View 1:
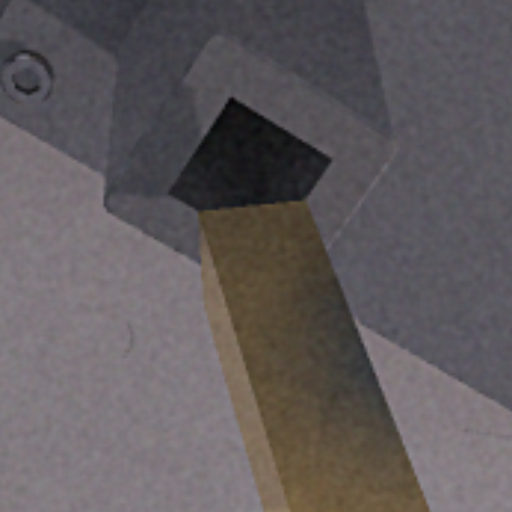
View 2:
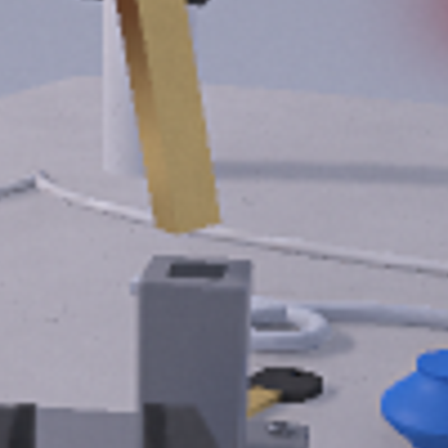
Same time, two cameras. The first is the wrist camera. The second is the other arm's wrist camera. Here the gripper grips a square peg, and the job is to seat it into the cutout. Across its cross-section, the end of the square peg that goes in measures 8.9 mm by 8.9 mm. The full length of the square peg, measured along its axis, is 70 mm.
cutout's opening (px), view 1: [250, 176]
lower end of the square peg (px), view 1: [254, 253]
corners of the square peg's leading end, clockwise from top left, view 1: [197, 211], [306, 200], [308, 293], [203, 305]
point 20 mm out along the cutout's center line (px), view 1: [256, 283]
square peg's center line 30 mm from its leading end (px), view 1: [328, 471]
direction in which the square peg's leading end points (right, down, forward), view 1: [-0.24, -0.64, 0.73]
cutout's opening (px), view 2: [196, 270]
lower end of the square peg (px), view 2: [188, 225]
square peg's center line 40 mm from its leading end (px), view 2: [150, 4]
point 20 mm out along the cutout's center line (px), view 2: [198, 159]
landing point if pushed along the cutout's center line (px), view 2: [187, 265]
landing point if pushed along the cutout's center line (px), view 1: [252, 216]
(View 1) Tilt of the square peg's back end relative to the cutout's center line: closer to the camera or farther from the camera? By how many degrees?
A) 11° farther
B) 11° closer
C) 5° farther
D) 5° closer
C
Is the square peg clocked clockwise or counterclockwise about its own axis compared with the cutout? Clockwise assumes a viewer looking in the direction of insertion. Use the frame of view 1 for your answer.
counterclockwise
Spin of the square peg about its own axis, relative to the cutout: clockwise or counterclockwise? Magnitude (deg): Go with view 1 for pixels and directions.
counterclockwise, 35°
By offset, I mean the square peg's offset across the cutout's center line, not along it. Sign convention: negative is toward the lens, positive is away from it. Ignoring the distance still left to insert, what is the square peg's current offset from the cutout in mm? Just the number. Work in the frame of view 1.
3.6
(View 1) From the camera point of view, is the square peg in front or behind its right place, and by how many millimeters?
Behind, 3.6 mm
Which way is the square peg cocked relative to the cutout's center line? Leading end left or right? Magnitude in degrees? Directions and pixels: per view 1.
left, 8°
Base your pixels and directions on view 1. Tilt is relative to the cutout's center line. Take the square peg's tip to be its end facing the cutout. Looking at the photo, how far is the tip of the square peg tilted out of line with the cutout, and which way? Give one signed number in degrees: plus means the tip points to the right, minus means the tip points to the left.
-8°
